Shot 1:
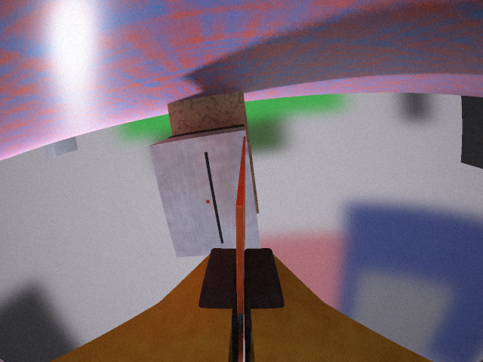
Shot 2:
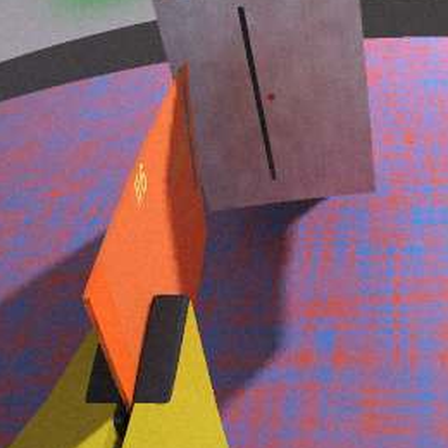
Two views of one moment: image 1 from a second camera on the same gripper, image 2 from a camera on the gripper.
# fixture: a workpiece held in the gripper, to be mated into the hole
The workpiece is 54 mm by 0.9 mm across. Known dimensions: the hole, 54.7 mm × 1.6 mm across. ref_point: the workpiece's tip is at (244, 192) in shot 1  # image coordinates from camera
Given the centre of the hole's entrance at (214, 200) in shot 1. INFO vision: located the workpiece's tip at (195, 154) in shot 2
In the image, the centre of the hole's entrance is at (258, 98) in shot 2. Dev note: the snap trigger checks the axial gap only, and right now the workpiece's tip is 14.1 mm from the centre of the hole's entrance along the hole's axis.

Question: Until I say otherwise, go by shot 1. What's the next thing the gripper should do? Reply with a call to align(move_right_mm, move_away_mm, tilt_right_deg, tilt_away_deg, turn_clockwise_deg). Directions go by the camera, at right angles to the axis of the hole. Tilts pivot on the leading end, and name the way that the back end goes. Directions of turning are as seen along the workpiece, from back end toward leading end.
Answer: align(-14.9, 11.7, 2, 0, -8)
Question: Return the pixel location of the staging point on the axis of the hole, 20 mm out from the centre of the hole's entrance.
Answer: (210, 215)
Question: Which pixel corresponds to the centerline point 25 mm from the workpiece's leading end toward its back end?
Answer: (243, 212)
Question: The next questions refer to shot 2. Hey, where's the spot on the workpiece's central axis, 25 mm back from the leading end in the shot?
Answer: (181, 204)
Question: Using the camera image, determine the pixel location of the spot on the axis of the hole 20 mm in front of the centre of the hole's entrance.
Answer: (252, 129)
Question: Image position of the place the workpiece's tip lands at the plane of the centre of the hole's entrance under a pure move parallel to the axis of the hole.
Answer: (203, 131)
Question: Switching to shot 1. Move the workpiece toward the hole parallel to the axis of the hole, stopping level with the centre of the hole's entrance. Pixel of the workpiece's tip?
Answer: (243, 183)
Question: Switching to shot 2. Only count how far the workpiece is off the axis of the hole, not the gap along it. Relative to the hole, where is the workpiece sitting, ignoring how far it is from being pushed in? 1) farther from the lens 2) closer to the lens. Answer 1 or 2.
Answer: 1
